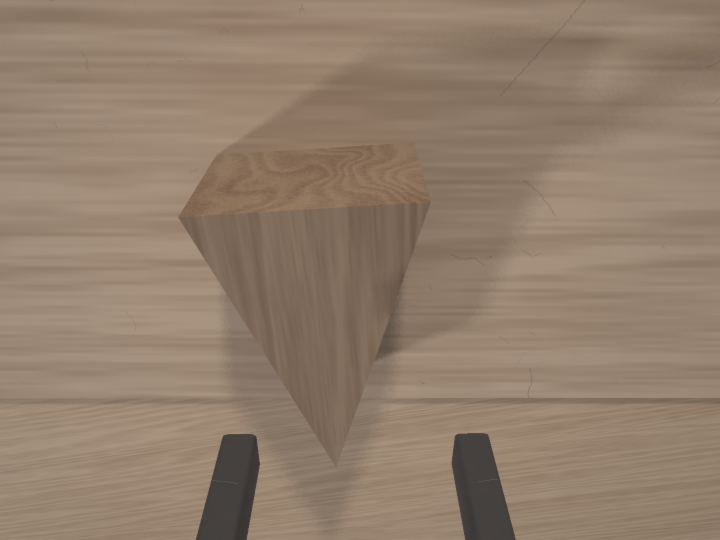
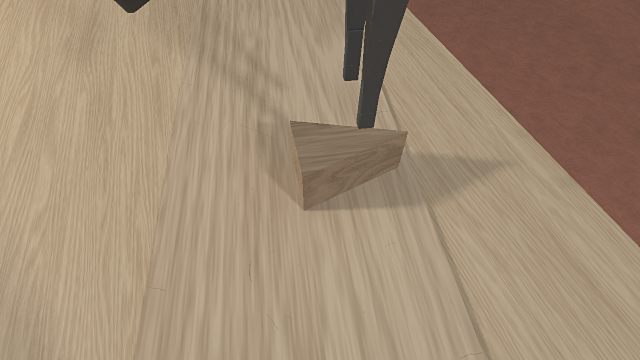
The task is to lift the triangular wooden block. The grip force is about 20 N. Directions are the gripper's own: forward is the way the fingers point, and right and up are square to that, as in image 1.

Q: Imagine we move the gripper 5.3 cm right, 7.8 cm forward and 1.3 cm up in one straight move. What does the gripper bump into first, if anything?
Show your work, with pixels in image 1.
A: Path of the gripper's tip: (355, 449) to (510, 245)
Height above the table: 7.5 cm to -0.3 cm
After 3.9 cm, a finger hits the triangular wooden block at (346, 334).
Answer: The triangular wooden block

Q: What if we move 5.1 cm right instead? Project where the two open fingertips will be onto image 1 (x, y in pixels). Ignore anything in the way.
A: (473, 448) and (665, 447)

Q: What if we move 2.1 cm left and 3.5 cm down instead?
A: (193, 539) and (364, 539)
